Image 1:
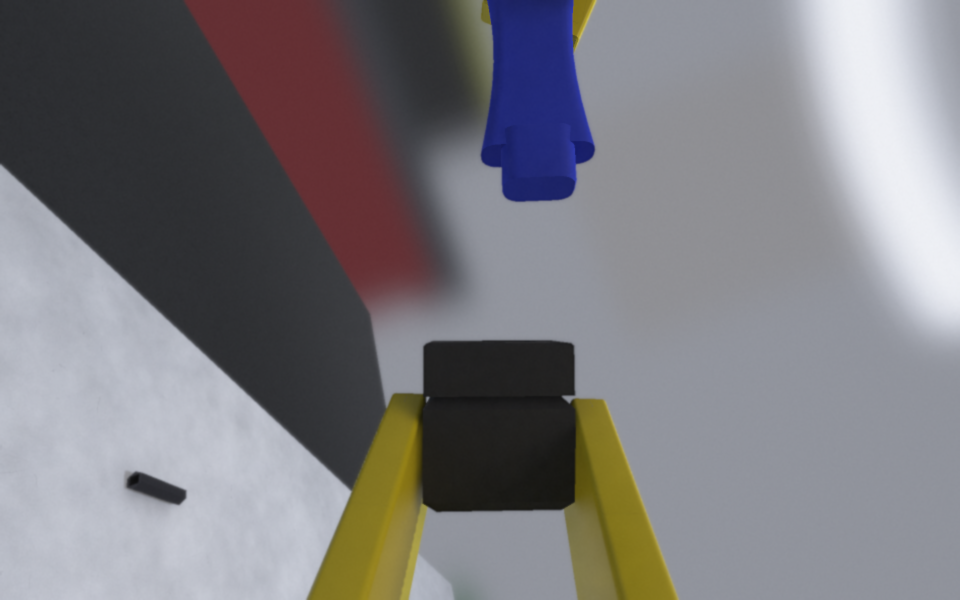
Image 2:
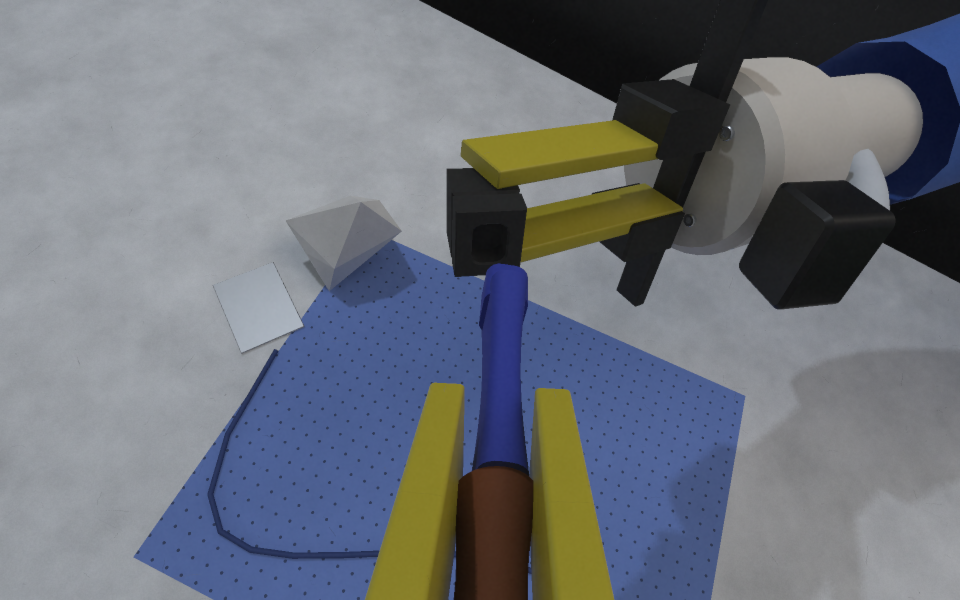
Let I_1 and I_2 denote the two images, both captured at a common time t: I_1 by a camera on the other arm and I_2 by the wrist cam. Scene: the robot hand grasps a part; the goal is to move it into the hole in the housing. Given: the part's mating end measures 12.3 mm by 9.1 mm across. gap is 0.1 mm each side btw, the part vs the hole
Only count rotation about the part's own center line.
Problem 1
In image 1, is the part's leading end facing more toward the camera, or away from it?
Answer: toward

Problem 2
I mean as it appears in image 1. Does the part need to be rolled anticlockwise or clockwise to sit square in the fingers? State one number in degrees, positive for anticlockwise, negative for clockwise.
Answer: -8

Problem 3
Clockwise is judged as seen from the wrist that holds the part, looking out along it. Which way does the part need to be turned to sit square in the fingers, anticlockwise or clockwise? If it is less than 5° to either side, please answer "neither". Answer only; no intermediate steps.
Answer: anticlockwise

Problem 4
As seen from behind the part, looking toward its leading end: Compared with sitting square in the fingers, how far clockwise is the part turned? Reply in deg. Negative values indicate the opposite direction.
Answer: 8
